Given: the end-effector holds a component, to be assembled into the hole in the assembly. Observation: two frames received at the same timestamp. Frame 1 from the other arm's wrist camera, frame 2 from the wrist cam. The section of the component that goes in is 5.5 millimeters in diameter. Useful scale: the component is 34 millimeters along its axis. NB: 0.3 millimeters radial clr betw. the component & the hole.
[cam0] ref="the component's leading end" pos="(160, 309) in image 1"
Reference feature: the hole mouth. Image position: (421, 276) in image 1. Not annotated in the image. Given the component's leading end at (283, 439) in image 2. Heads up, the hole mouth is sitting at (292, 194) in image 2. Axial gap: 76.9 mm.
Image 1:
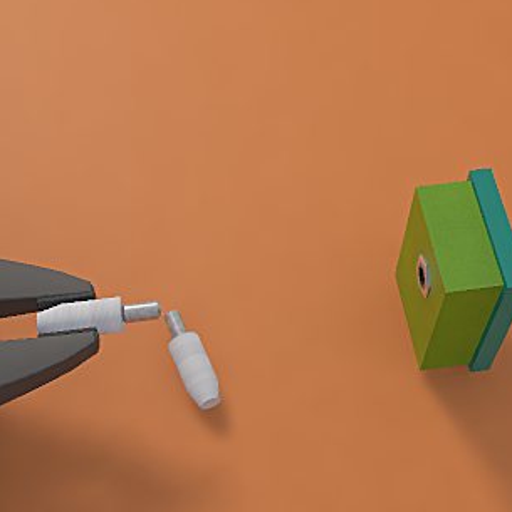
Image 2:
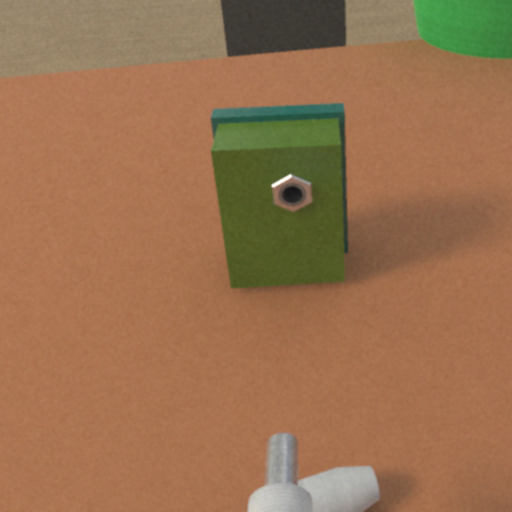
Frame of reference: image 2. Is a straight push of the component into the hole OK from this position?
Yes. It's lined up and straight, so guide it straight in.
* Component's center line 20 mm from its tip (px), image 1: (90, 318)
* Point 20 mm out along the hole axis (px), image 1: (355, 285)
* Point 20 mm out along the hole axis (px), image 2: (290, 237)
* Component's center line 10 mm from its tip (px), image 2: (280, 496)
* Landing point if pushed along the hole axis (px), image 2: (291, 194)
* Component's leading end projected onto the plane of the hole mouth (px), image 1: (421, 275)

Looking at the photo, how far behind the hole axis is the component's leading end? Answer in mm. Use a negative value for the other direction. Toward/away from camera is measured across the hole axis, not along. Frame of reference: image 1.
+0.1

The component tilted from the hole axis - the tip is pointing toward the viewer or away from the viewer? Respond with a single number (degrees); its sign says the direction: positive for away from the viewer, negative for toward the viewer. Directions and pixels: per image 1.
0
